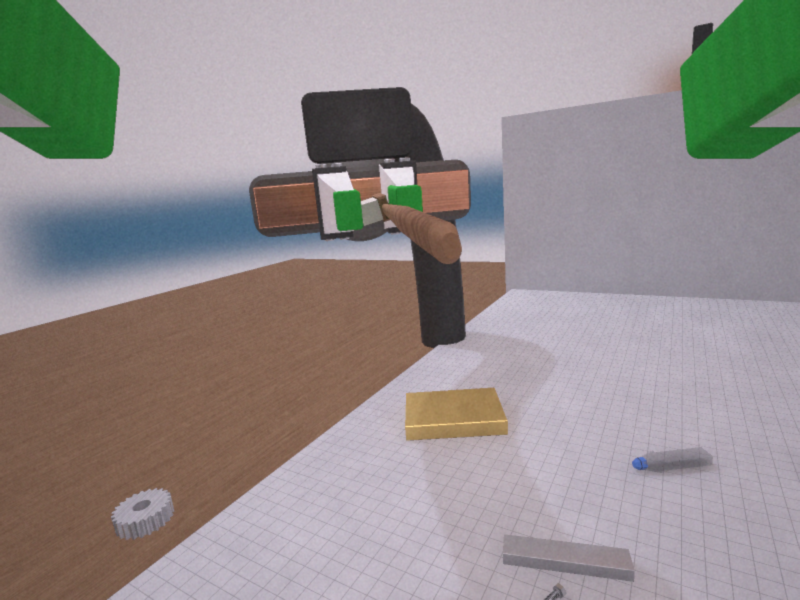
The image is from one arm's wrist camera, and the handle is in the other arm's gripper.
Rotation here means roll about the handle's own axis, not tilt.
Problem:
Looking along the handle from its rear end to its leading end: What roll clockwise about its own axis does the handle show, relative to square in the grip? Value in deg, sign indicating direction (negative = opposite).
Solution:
+12.6
